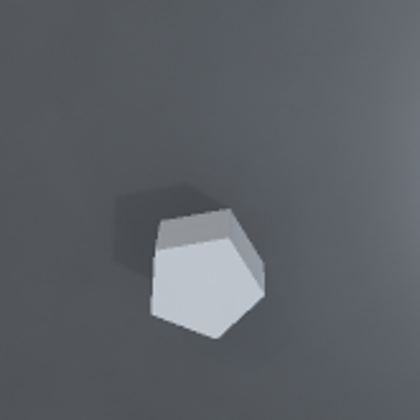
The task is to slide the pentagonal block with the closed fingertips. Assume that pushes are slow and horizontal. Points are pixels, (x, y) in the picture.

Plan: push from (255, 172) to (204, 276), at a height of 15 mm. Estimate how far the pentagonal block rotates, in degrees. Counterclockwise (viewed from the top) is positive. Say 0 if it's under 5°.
0
